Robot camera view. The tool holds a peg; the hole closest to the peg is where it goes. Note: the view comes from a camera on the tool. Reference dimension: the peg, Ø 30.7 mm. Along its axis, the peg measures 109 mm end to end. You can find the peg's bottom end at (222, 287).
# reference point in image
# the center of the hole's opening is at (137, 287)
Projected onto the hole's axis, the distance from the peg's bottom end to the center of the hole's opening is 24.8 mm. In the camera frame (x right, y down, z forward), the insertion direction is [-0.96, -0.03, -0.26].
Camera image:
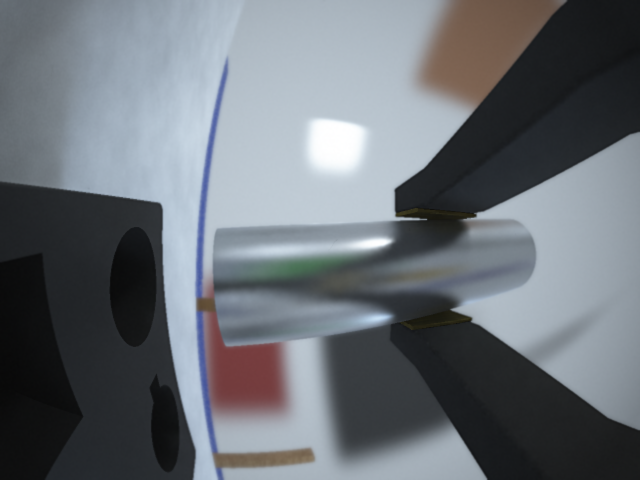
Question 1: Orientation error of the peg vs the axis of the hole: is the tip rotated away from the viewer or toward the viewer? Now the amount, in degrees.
1 degree away
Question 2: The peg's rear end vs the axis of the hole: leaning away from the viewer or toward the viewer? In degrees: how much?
1 degree toward
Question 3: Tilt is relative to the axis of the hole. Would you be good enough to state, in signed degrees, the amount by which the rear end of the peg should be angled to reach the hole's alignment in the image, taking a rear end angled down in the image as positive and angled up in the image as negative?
+5°
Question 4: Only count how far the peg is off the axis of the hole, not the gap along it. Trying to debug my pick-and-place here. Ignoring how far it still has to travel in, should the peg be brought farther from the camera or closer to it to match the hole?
Farther
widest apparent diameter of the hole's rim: 120 px
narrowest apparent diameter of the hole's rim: 46 px
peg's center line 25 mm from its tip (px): (315, 280)
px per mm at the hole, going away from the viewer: 1.4
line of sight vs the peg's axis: 83 degrees
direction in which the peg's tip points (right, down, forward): [-0.96, 0.06, -0.26]
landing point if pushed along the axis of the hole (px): (135, 283)
